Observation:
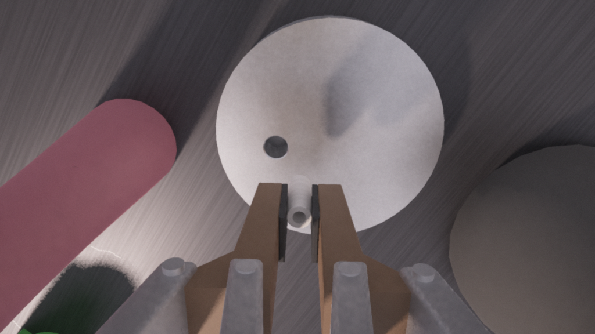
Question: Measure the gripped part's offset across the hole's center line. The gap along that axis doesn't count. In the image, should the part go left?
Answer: Yes
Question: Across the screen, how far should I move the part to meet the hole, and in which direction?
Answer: 9.8 mm to the left
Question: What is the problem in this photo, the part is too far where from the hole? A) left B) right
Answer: B
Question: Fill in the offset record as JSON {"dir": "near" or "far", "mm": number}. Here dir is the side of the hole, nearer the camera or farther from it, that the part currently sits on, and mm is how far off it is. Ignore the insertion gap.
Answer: {"dir": "far", "mm": 6.8}
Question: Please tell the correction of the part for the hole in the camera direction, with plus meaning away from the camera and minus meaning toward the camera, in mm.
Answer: -6.8 mm
